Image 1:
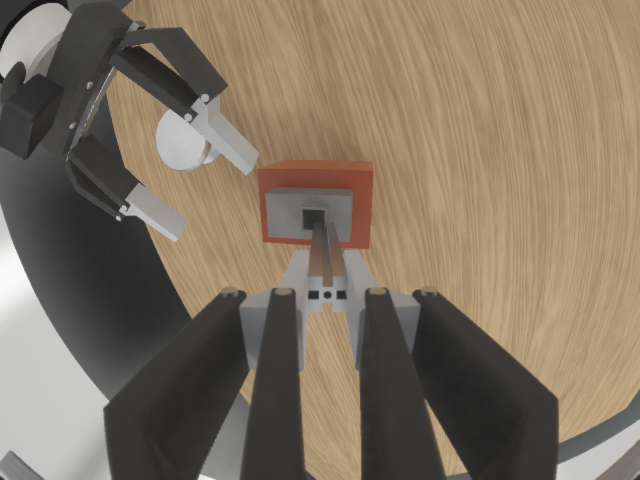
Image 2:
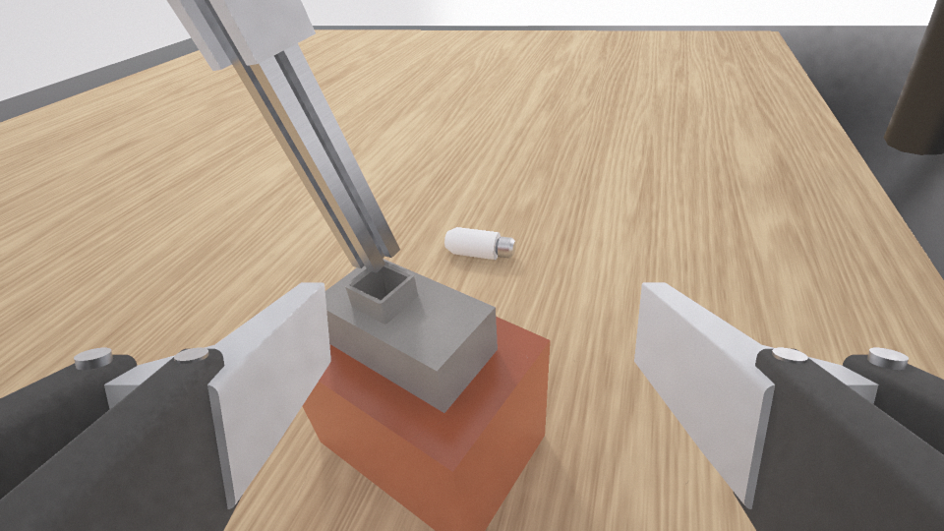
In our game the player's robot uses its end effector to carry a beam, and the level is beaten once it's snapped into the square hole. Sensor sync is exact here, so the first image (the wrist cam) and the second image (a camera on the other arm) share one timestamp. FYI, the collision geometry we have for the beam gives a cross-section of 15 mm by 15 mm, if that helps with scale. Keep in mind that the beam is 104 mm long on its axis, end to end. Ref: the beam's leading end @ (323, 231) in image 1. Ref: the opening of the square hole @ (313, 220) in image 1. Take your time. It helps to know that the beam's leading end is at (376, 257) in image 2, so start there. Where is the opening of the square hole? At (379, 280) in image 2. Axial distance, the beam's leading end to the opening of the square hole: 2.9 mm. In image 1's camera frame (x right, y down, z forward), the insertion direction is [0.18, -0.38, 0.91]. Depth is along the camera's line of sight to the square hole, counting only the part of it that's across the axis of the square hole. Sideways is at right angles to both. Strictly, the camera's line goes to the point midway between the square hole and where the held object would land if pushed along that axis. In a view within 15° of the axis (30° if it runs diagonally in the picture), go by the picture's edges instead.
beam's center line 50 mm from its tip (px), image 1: (325, 252)
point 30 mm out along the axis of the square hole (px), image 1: (304, 234)
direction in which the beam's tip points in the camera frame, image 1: [0.00, -0.26, 0.97]
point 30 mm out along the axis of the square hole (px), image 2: (363, 216)
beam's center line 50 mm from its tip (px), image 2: (317, 150)
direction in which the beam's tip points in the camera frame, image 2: [0.29, 0.74, 0.60]
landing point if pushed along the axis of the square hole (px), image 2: (377, 263)
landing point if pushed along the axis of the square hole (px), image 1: (324, 230)

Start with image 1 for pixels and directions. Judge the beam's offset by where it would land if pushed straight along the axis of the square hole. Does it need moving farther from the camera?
No.

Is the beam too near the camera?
No

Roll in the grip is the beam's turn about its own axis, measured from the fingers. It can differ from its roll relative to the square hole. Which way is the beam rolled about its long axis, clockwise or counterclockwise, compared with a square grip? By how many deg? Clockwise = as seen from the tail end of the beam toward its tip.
0 deg

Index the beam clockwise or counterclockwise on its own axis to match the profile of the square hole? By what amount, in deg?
0 deg

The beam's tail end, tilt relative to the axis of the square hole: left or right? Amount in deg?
right, 6 deg

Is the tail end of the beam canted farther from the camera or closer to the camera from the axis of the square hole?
closer

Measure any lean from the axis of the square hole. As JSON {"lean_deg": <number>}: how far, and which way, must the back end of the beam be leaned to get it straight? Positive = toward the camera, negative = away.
{"lean_deg": -12}
